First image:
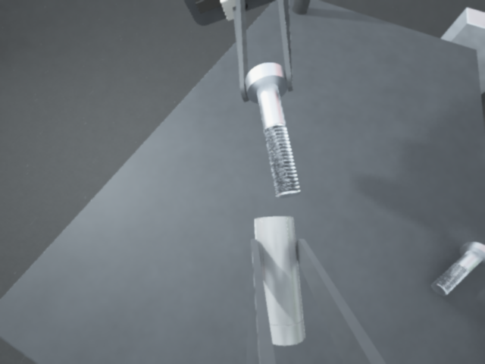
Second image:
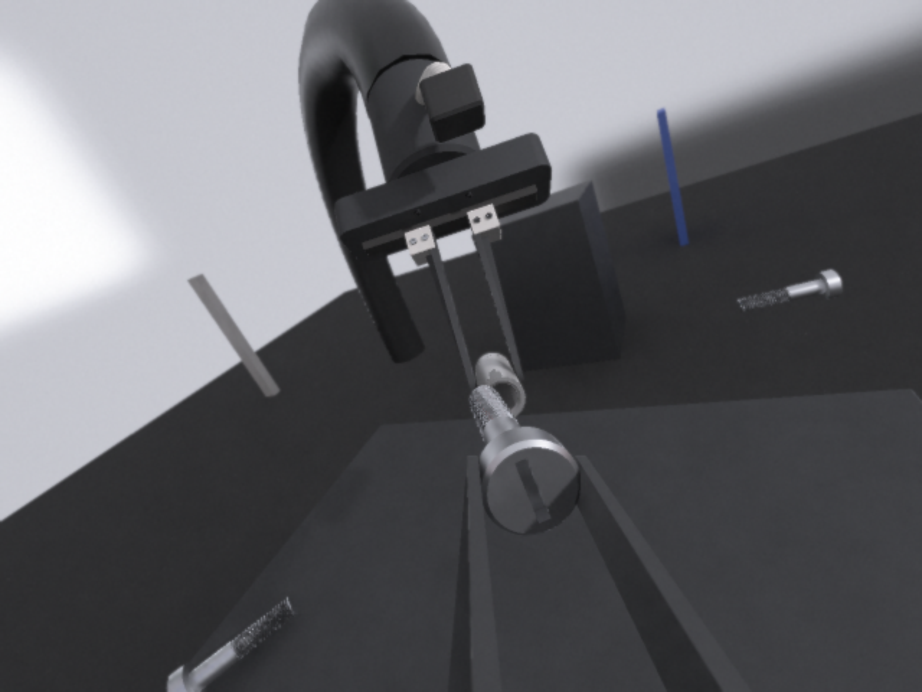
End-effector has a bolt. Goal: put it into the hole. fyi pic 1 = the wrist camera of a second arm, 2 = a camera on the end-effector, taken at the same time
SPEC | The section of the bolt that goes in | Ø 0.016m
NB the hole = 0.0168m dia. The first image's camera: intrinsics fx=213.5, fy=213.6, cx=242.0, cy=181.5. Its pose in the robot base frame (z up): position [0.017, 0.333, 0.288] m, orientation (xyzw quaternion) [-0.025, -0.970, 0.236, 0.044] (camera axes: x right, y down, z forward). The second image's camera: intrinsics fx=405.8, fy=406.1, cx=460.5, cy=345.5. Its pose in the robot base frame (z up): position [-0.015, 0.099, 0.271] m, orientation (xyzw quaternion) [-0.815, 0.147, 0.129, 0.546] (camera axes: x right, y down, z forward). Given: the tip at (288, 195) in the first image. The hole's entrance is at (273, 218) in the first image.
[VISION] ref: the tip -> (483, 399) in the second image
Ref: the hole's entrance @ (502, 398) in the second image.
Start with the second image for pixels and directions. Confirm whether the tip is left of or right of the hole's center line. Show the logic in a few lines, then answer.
Tip at (483, 399), hole at (502, 398)
Gap along the axis ≈ 13.4 mm
Pushed straight in, it lands at (482, 392)
Its miss has a component of 17.9 px left
Scale that way ≈ 1.84 px/mm
Offset = 17.9 / 1.84 = 9.7 mm
=> Left
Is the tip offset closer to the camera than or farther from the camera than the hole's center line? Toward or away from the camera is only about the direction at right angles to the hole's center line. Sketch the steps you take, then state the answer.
The second image: tip at (483, 399), hole at (502, 398)
The first image: tip at (288, 195), hole at (273, 218)
Let g be the gap along the axis, d the offset away from the second image's camera, and s the offset to the right in the second image
s ≈ -9.8 mm
In the second image it looks -2.6 mm out along the axis: 0.32 g + 0.94 d + 0.06 s = -2.6
In the first image it looks 13.9 mm out along the axis: 1.0 g - 0.09 d + 0.01 s = 13.9
Solving: g = 13.4 mm, d = -6.7 mm
=> Closer
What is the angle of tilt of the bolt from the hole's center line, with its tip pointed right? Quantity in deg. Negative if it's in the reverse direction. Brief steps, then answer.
Tip at (483, 399)
50 mm back along its center line: (503, 437)
If it were straight, that would be at (491, 439)
The difference has a component of 12.6 px right
At about 2.56 px/mm, that's 12.6 / 2.56 = 4.9 mm
Its tail end leans asin(4.9 / 50) = 6° that way, so its tip points left
=> -6
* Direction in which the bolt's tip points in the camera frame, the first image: [0.14, 0.95, -0.27]
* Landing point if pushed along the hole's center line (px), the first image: (290, 216)
